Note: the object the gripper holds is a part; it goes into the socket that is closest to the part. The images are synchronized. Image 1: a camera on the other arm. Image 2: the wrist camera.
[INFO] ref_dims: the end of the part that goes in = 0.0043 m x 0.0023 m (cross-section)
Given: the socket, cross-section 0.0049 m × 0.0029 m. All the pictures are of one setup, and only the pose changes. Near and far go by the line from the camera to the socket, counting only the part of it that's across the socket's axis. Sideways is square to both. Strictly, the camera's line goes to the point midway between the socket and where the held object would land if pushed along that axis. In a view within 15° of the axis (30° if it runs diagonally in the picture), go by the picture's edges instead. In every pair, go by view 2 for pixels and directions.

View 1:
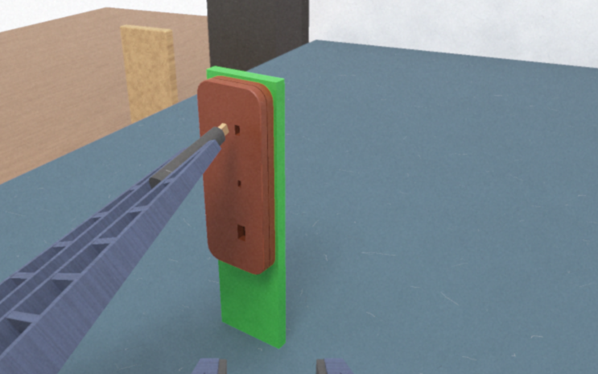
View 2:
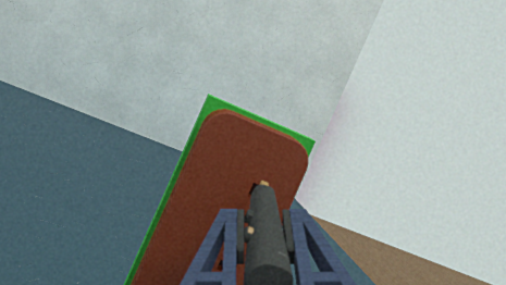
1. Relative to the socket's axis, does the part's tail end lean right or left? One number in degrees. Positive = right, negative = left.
-13
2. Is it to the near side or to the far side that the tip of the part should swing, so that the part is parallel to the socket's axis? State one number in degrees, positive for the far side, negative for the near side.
11
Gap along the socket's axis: 7.6 mm

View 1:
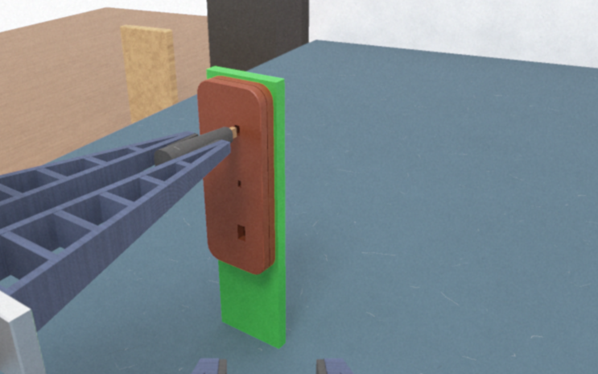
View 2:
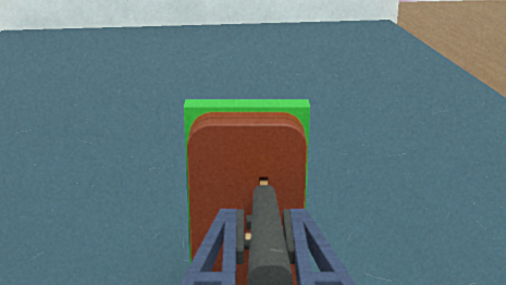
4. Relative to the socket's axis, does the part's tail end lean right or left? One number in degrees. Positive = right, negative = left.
0
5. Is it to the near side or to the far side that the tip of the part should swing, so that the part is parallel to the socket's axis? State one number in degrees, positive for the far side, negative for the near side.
0
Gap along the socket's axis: 1.9 mm

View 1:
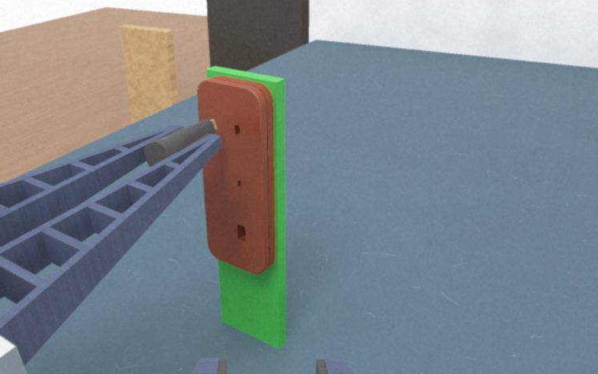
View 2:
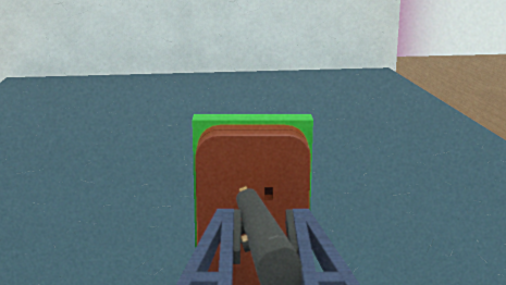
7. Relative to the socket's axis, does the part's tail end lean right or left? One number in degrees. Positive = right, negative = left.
11
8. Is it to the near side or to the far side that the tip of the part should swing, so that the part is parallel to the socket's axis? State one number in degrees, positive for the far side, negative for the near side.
-1
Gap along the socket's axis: 6.6 mm

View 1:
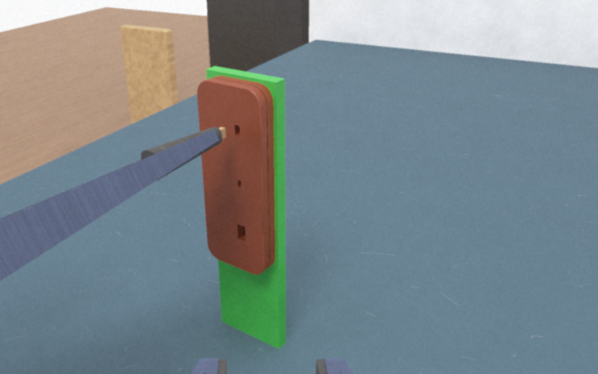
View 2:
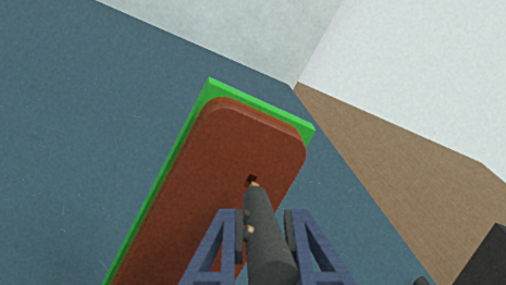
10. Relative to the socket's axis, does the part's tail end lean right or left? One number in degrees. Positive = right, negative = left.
0
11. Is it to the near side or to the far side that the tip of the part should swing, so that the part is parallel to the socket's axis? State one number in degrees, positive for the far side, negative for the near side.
0
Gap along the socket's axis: 7.9 mm

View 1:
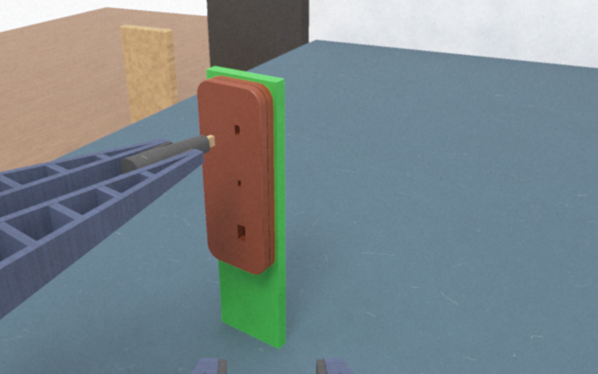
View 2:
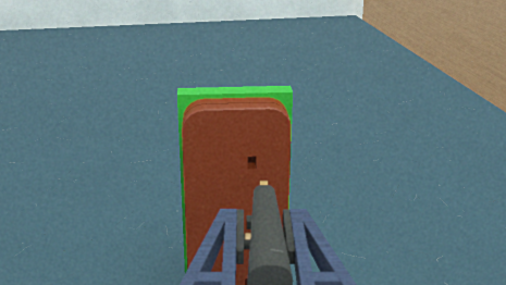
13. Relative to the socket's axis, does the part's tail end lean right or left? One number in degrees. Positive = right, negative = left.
-4
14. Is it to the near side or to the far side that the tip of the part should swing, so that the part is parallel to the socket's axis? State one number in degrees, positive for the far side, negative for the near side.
-1
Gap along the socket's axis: 19.0 mm
